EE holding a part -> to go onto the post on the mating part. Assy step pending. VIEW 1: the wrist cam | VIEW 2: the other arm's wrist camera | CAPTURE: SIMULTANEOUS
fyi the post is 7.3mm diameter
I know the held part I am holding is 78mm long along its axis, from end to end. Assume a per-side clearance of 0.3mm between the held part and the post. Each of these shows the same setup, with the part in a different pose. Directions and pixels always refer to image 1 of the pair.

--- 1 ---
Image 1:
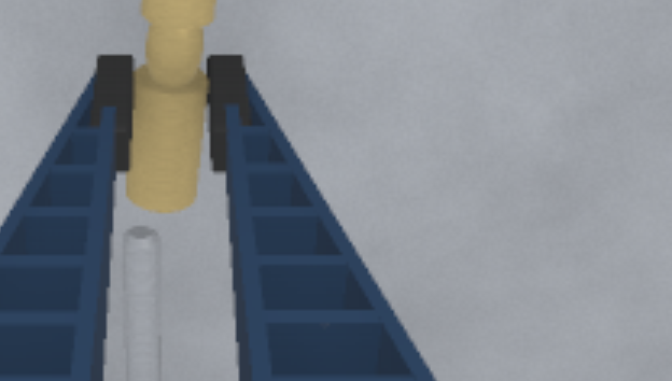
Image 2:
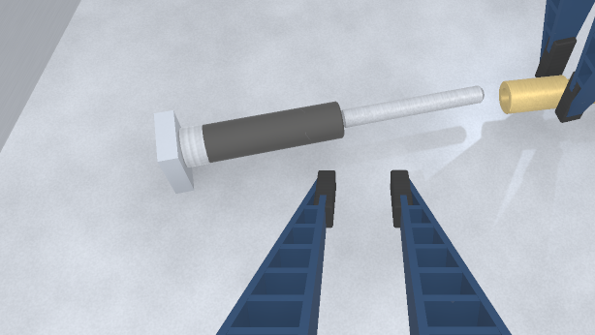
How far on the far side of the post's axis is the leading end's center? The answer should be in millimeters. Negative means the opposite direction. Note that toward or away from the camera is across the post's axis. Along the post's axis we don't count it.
0
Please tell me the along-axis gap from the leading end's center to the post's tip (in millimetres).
9

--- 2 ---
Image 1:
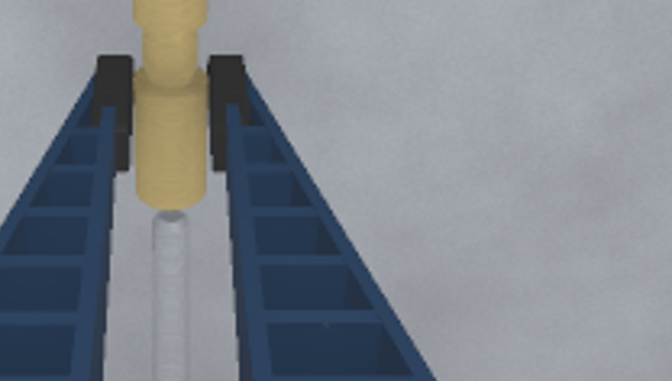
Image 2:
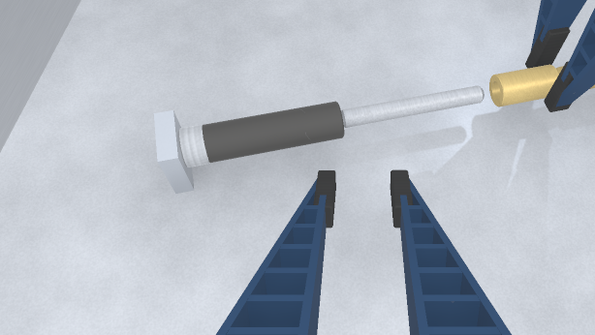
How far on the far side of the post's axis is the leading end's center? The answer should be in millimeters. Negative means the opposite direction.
0
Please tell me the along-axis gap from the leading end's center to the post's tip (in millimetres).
6

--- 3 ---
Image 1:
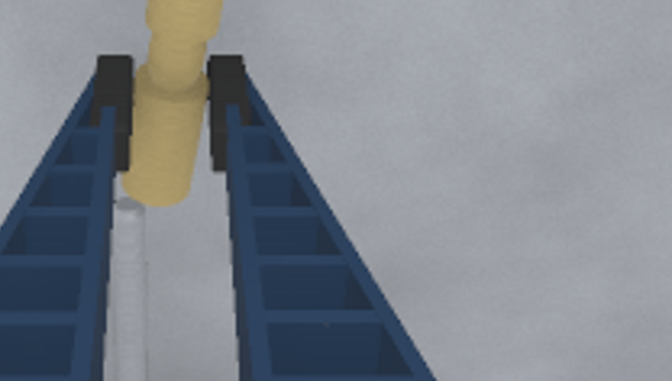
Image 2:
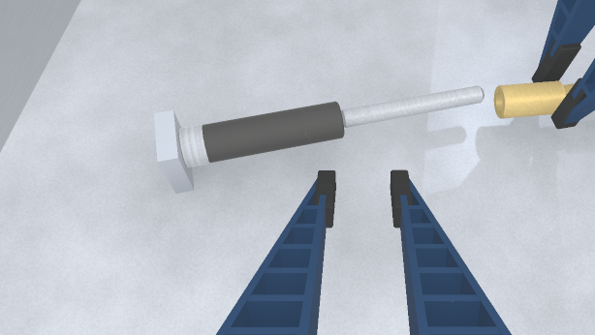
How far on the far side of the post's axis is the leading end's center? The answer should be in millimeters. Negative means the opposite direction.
0
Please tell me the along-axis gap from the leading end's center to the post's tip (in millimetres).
5

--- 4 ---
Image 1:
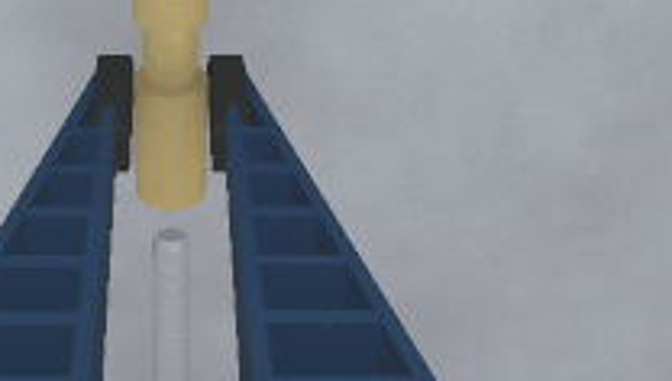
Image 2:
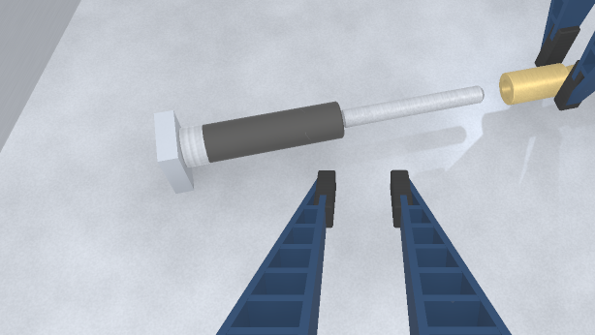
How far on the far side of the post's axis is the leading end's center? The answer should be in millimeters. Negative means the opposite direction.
0
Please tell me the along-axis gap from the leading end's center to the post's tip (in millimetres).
11

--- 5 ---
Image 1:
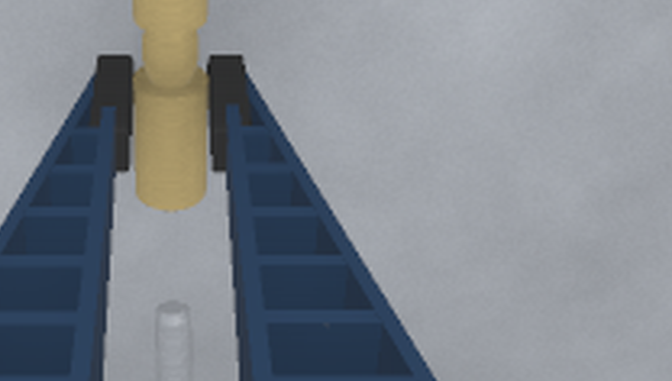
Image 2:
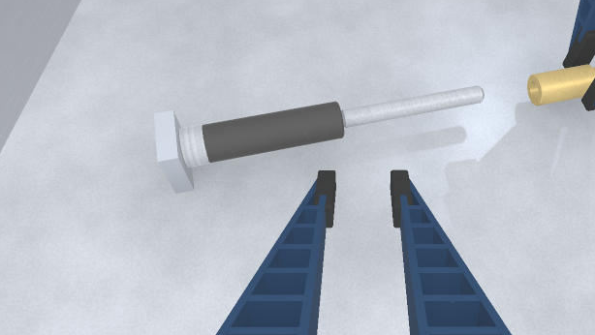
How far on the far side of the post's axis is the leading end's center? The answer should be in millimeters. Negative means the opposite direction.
4
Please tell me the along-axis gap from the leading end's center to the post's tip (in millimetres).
25

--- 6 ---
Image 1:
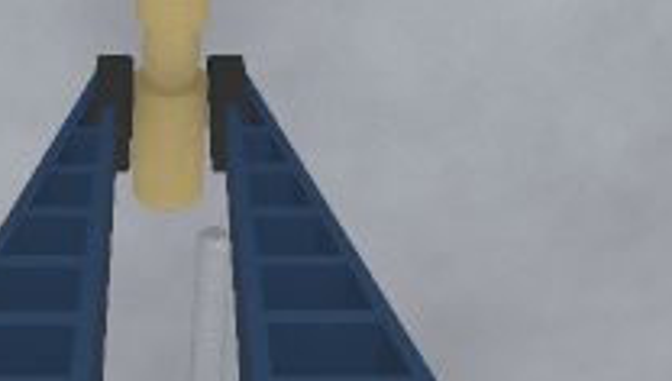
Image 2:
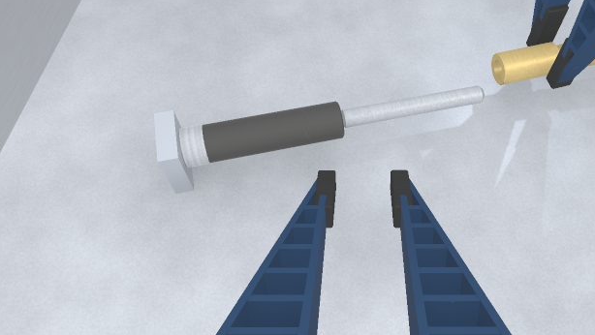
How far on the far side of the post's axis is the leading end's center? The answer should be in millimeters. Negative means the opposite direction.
-2
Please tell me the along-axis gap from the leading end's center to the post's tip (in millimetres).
11
